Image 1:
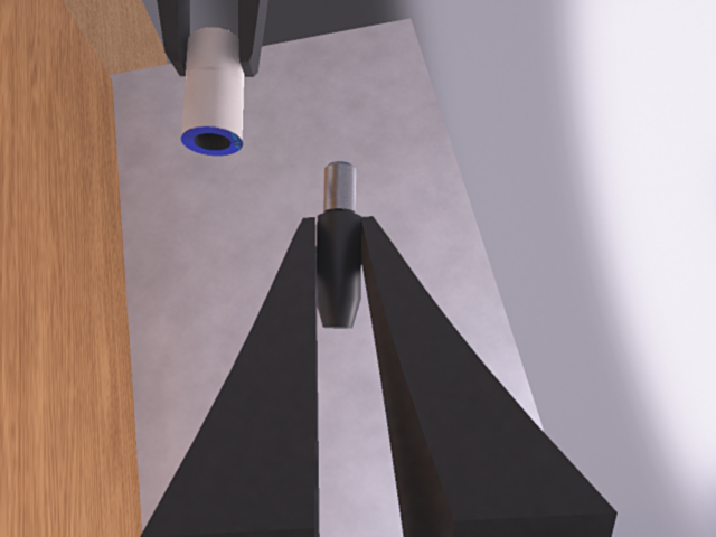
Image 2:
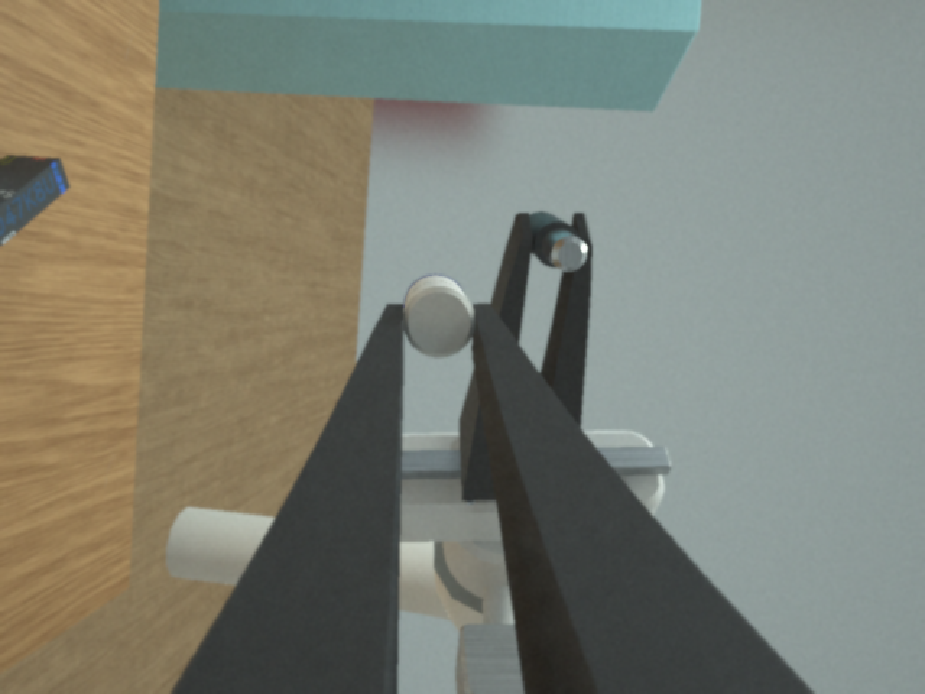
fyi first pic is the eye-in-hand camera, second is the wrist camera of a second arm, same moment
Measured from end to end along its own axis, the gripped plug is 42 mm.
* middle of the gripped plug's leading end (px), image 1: [340, 164]
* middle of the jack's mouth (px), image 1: [212, 141]
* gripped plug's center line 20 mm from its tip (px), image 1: [339, 239]
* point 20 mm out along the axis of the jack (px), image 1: [208, 220]
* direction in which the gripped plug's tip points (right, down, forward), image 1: [0.01, -0.99, 0.16]
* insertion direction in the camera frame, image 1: [-0.03, -0.96, 0.27]
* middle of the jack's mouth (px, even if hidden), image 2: [435, 306]
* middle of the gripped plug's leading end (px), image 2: [570, 254]
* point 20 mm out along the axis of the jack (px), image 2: [433, 296]
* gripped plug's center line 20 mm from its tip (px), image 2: [552, 241]
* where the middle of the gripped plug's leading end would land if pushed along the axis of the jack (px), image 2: [571, 255]
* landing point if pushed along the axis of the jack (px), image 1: [340, 163]

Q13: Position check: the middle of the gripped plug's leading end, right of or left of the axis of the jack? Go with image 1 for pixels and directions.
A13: right

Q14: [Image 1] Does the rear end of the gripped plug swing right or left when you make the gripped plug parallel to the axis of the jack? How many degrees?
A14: 1.3° right

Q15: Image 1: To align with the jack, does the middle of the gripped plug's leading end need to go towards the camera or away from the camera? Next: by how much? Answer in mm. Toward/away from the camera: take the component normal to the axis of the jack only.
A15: 9.1 mm towards

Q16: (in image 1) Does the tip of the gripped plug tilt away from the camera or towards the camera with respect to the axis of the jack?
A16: towards

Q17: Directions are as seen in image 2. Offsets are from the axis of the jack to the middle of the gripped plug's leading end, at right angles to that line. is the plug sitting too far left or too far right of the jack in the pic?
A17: too far right

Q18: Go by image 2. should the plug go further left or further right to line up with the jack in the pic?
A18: further left
